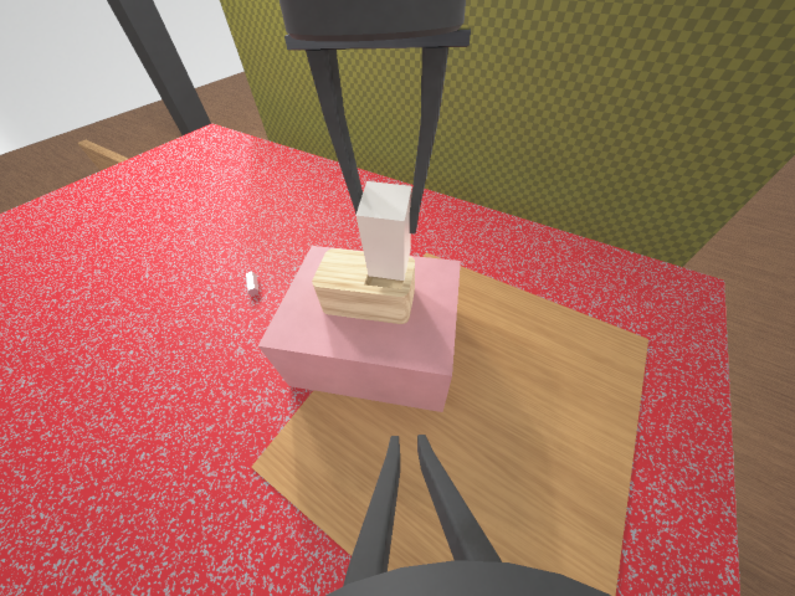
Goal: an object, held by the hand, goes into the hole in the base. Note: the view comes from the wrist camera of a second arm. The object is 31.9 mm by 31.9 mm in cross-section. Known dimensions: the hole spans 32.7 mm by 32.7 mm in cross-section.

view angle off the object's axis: 34°
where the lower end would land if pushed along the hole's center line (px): (390, 271)
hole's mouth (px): (386, 273)
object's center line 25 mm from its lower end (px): (388, 245)
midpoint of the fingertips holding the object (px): (388, 228)
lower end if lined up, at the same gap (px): (386, 264)
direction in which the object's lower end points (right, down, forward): [0.02, 0.46, 0.89]
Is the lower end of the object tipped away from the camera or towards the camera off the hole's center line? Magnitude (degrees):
12° away
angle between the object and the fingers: 17°
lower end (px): (389, 263)
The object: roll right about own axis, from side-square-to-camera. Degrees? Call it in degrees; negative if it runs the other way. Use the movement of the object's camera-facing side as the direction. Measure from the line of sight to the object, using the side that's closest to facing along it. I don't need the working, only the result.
-14
